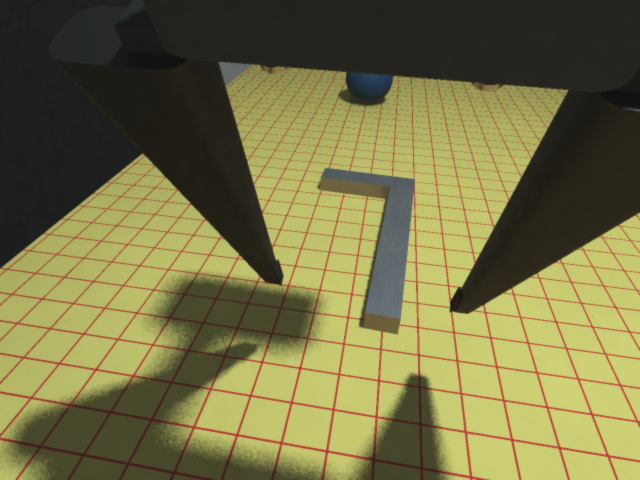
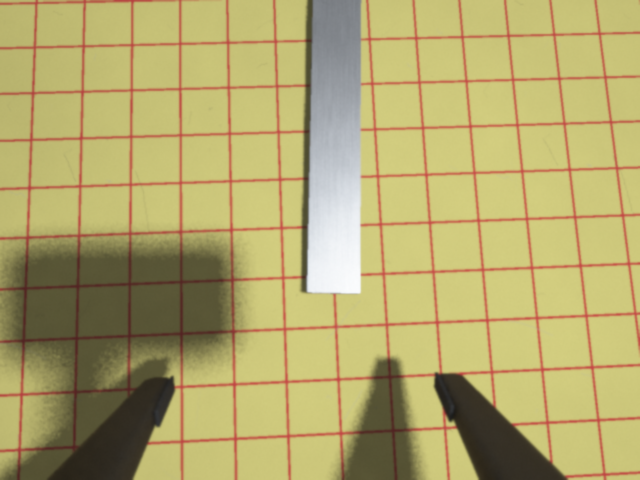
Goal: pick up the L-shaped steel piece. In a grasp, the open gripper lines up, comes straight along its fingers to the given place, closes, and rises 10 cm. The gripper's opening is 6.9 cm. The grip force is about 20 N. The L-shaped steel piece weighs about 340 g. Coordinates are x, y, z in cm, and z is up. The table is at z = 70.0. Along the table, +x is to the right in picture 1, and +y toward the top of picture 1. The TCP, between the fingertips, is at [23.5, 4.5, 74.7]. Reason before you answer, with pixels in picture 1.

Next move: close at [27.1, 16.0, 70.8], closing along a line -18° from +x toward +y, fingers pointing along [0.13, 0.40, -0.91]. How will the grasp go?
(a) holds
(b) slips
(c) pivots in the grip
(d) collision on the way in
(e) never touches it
Open fingertips: [349, 211] and [449, 231]
Their height above the table: 0.8 cm
Way in: clear.
The fingers overlap it by 0.5 cm from their tips.
Width at the pads: 1.7 cm
Once gripped, the pads press on it about 5° from head-on.
Weight: about 340 g
Center of mass: [382, 221]
The pads can hold that.
Answer: a
